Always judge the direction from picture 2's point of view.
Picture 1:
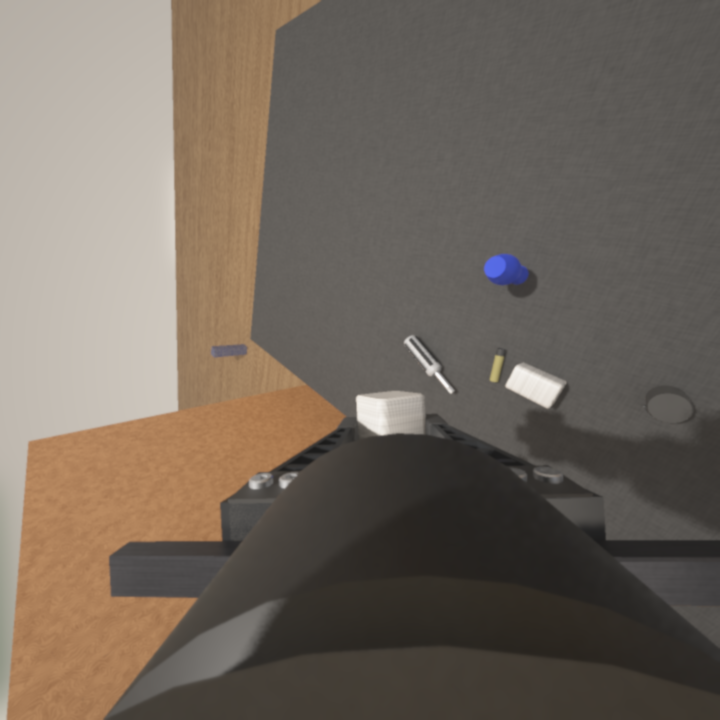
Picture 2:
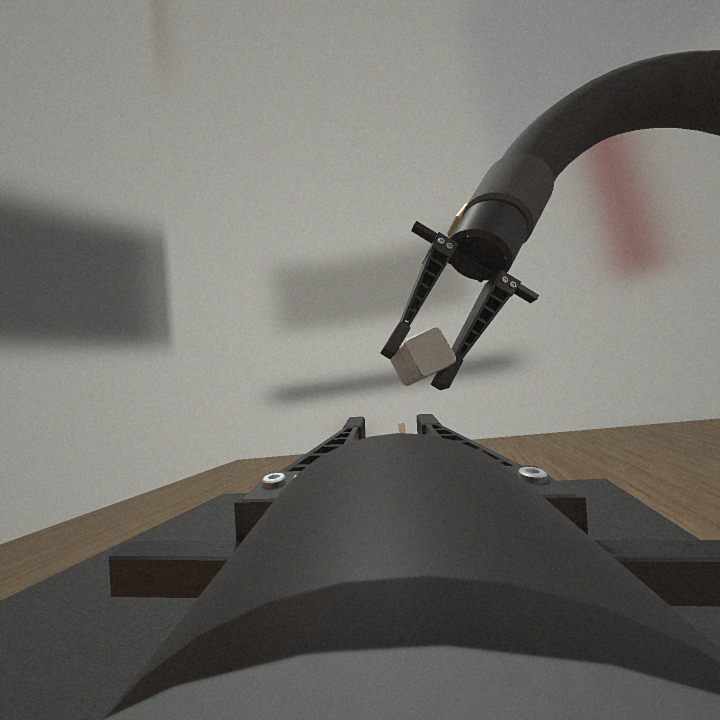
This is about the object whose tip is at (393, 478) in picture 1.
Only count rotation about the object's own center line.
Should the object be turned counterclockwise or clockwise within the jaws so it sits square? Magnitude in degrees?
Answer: 32 deg counterclockwise
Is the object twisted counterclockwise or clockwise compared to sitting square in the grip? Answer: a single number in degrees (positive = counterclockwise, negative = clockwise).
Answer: -32
